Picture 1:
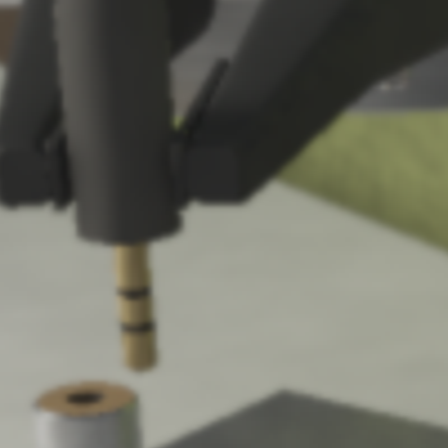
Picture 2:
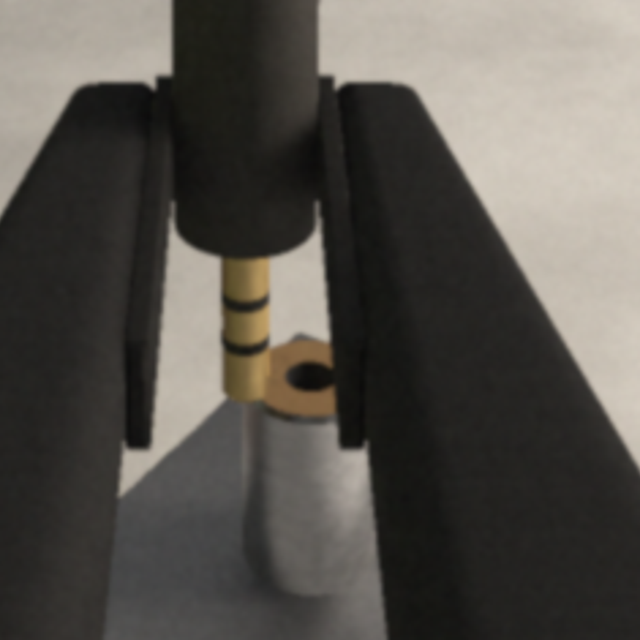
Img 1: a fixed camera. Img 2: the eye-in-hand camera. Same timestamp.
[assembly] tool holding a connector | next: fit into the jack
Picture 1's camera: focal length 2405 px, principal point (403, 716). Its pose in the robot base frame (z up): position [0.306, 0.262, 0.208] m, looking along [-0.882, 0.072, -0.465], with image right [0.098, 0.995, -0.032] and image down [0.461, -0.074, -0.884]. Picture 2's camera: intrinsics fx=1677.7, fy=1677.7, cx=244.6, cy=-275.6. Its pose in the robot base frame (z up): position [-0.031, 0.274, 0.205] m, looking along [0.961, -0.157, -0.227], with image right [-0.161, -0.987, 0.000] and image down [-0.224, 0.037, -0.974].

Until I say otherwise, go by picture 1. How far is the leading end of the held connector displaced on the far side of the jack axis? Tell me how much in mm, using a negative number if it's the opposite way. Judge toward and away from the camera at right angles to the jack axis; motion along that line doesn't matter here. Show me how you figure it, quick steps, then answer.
Picture 1: tip at (141, 368), jack at (85, 398)
Picture 2: tip at (245, 393), jack at (310, 377)
Let g be the gap along the axis, d the offset away from picture 1's camera, and s the offset to the right in picture 1
s ≈ 5.7 mm
In picture 1 it looks 2.4 mm out along the axis: 0.94 g + 0.34 d = 2.4
In picture 2 it looks -1.2 mm out along the axis: 0.83 g - 0.55 d - 0.14 s = -1.2
Solving: g = 1.5 mm, d = 3.0 mm
Answer: +3.0
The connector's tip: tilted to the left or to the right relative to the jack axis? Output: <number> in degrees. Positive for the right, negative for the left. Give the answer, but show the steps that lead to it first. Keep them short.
Tip at (141, 368)
30 mm back along its center line: (115, 62)
If it were straight, that would be at (115, 62)
The difference has a component of 0.0 px to the right
At about 10.8 px/mm, that's 0.0 / 10.8 = 0.0 mm
Its upper end leans asin(0.0 / 30) = 0° that way
Answer: 0
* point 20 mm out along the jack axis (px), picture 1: (65, 196)
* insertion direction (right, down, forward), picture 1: [0.03, 0.88, 0.47]
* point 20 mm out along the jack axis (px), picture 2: (313, 137)
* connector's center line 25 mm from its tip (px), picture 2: (245, 80)
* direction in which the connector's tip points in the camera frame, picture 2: [0.00, 0.97, 0.23]
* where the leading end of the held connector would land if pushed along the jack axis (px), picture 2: (245, 411)
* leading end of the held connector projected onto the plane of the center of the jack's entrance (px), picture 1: (143, 383)
